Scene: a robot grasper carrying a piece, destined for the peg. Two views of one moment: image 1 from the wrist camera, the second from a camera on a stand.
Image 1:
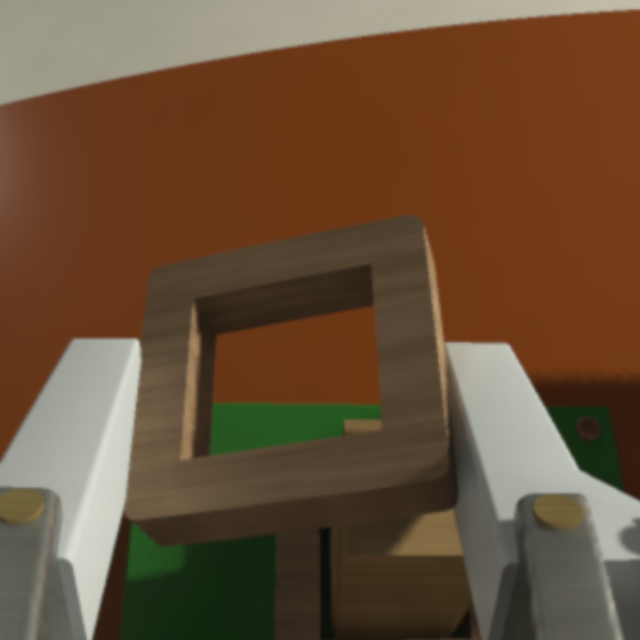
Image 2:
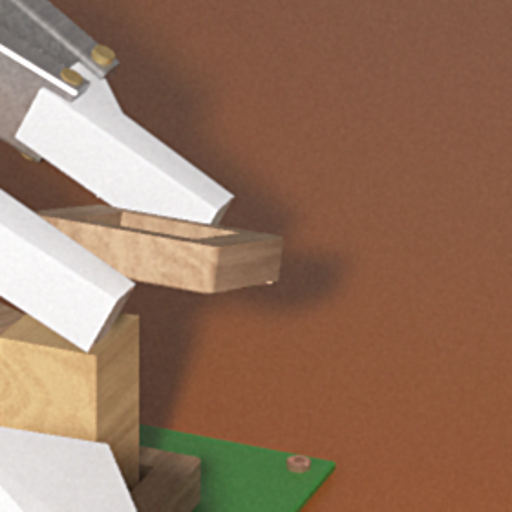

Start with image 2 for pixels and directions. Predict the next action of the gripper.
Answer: Swing the piece's tail end 7.9° left and 16.0° closer to the camera, pivoting on its lower end. Move the piece 14.8 mm left and 10.3 mm closer to the camera. Then guide it straight on.
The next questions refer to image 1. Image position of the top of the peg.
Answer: (420, 485)
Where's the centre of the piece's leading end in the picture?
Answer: (299, 394)
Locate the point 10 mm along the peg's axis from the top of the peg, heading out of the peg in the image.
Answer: (431, 448)
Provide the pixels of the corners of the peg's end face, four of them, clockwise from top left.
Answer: (343, 419), (486, 421), (500, 554), (346, 555)
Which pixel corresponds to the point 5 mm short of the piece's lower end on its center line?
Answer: (287, 373)
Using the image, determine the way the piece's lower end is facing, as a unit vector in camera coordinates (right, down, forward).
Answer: [0.28, 0.51, 0.82]
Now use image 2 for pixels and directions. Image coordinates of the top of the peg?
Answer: (69, 326)
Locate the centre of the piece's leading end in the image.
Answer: (151, 270)
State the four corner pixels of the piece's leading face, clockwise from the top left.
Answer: (17, 258), (96, 247), (280, 281), (210, 294)
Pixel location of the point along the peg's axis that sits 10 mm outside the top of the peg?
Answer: (69, 275)
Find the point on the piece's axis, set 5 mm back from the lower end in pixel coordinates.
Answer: (155, 243)
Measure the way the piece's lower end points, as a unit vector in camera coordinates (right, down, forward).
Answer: [-0.14, 0.99, 0.03]
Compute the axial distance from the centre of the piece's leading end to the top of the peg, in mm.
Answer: 6.6
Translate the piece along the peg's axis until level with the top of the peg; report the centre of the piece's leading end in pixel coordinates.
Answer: (151, 303)
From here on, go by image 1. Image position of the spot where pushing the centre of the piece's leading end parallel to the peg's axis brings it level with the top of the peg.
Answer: (298, 420)
